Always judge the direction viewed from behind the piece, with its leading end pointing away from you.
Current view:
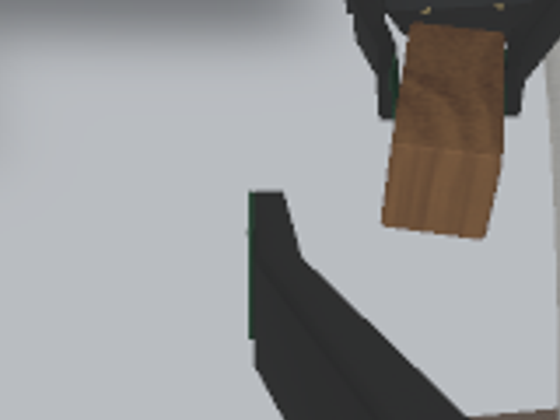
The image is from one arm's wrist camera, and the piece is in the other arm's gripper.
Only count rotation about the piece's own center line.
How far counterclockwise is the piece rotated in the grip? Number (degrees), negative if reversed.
10.9
